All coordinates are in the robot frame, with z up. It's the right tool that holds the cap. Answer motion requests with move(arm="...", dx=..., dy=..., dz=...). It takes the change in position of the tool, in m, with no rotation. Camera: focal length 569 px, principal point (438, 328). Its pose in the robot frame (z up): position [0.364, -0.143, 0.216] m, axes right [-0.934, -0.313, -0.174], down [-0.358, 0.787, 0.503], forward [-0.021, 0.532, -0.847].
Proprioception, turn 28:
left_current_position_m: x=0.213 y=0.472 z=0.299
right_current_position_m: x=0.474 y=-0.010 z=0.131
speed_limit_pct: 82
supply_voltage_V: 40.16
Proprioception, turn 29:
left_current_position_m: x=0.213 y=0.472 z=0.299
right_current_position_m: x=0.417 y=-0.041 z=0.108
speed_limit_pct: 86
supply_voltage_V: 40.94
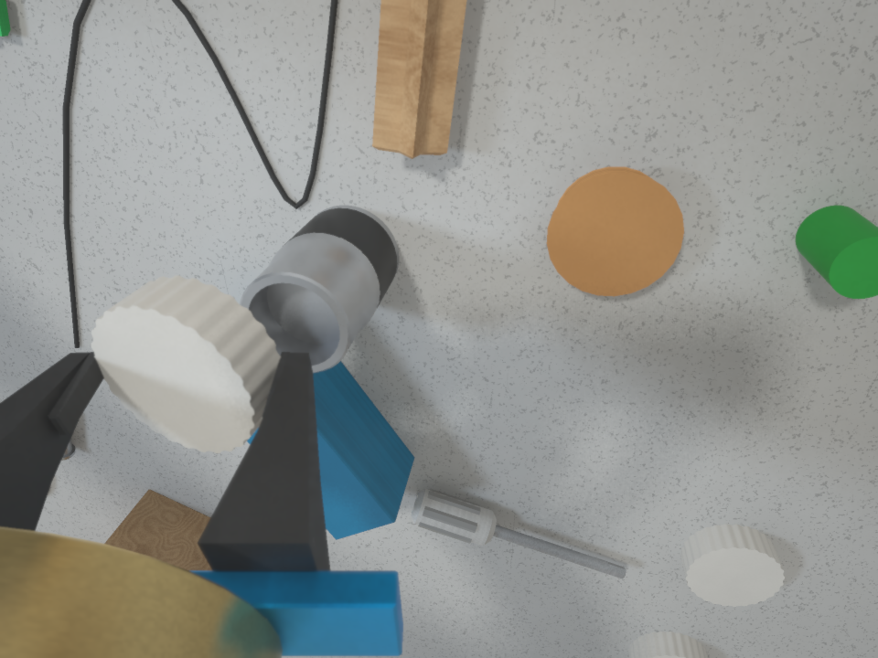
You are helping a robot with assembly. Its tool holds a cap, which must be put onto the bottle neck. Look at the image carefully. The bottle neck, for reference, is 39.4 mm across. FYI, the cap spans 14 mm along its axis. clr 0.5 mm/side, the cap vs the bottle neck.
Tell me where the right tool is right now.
x=0.417 y=-0.041 z=0.108

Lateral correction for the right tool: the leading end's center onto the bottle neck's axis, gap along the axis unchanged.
move(arm="right", dx=-0.009, dy=0.013, dz=0.000)
